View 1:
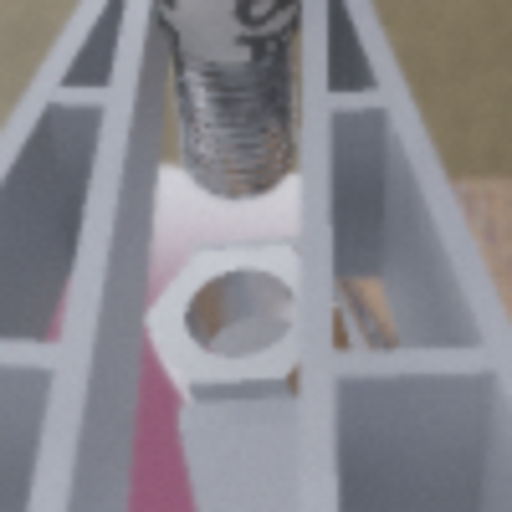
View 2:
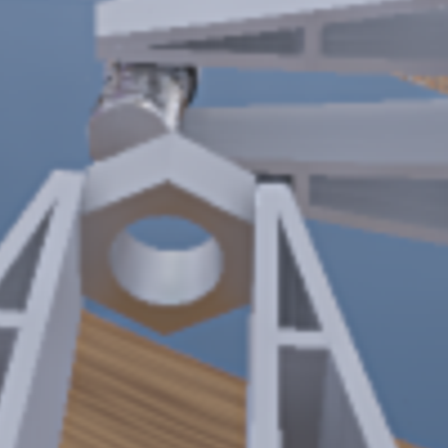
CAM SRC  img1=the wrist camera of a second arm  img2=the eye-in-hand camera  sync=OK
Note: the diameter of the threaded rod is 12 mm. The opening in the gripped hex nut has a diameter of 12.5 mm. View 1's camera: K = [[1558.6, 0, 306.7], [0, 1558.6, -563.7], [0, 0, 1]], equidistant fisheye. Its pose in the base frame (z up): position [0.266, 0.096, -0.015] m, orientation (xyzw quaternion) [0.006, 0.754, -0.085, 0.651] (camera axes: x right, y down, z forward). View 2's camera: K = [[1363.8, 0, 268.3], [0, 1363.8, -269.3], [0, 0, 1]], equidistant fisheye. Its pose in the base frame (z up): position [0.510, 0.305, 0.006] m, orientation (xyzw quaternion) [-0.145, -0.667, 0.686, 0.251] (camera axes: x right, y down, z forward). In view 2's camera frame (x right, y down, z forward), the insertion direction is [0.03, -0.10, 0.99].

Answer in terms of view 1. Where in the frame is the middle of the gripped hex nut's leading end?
(239, 312)

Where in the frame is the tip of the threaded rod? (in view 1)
(237, 160)

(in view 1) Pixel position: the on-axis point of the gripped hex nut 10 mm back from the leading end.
(256, 358)

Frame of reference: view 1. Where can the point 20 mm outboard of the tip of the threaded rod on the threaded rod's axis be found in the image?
(243, 261)

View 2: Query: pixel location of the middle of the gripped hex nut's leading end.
(171, 209)

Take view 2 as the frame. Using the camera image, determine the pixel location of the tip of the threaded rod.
(130, 141)

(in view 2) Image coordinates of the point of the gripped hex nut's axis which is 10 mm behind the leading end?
(166, 260)

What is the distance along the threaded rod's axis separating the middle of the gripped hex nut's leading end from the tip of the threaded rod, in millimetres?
19.8

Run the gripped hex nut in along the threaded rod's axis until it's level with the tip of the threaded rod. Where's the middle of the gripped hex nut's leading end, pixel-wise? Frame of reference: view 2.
(185, 144)

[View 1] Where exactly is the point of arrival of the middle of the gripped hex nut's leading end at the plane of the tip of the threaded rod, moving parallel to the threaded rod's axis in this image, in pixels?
(233, 215)

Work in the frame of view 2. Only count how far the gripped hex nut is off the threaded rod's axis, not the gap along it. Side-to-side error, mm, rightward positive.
7.1 mm

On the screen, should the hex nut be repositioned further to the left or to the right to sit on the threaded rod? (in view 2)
It should be repositioned further to the left.

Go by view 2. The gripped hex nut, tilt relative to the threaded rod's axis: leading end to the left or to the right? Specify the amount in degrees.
4.6° left

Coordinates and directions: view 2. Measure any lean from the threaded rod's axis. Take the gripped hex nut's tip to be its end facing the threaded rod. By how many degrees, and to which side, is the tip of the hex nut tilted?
4.6° to the left

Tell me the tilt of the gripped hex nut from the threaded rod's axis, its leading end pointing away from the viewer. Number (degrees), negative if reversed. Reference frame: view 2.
-8.3

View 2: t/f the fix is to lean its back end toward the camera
true

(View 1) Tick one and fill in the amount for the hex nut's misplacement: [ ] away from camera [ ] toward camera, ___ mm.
Toward camera, 7.3 mm

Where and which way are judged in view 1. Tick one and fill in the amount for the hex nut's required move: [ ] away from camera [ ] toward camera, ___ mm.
Away from camera, 7.3 mm
